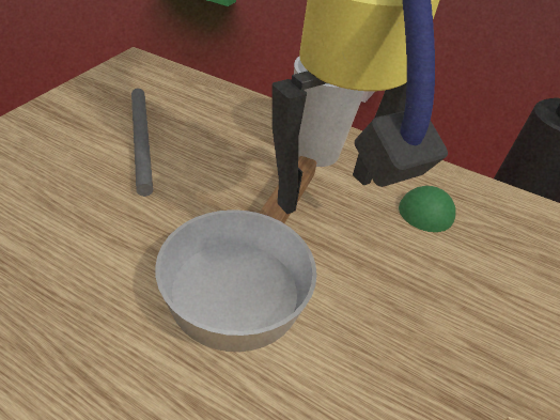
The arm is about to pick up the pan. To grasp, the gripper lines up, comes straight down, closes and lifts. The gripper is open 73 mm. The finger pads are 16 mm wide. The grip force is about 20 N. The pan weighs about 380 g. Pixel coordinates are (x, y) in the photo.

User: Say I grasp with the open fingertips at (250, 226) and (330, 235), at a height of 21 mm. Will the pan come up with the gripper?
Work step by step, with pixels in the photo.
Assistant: Way in: a finger hits the pan at (251, 212).
Answer: No
